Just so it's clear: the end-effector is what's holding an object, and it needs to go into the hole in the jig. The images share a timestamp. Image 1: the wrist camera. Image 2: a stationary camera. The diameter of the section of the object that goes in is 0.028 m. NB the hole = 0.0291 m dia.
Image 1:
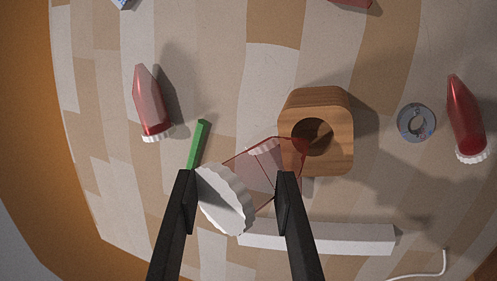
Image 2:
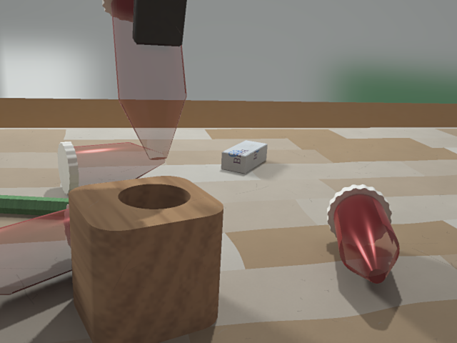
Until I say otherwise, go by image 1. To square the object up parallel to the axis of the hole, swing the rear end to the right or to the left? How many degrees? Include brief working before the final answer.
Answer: Tip at (304, 143)
50 mm back along its center line: (249, 181)
If it were straight, that would be at (293, 194)
The difference has a component of 46.7 px to the left
At about 2.14 px/mm, that's 46.7 / 2.14 = 21.8 mm
Its rear end leans asin(21.8 / 50) = 26° that way, so its tip points to the right
=> Right, 26°

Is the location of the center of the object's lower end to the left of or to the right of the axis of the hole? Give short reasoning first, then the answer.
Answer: Tip at (304, 143), hole at (312, 137)
Gap along the axis ≈ 14.3 mm
Pushed straight in, it lands at (306, 133)
Its miss has a component of 6.9 px to the left
Scale that way ≈ 1.5 px/mm
Offset = 6.9 / 1.5 = 4.6 mm
=> Left

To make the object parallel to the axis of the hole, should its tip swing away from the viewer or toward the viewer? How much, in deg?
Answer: Away, 2°

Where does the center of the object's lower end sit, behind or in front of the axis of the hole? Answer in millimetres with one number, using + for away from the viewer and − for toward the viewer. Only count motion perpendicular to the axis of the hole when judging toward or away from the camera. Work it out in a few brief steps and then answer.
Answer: Image 1: tip at (304, 143), hole at (312, 137)
Image 2: tip at (158, 158), hole at (154, 195)
Let g be the gap along the axis, d the offset away from image 1's camera, and s the offset to the right in image 1
s ≈ -4.6 mm
In image 1 it looks 4.4 mm out along the axis: 0.44 g + 0.9 d + 0.03 s = 4.4
In image 2 it looks 15.1 mm out along the axis: 0.94 g - 0.05 d - 0.35 s = 15.1
Solving: g = 14.2 mm, d = -1.9 mm
=> -1.9
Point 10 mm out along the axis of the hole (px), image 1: (311, 144)
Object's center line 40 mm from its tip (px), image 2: (150, 63)
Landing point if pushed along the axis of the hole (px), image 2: (157, 191)
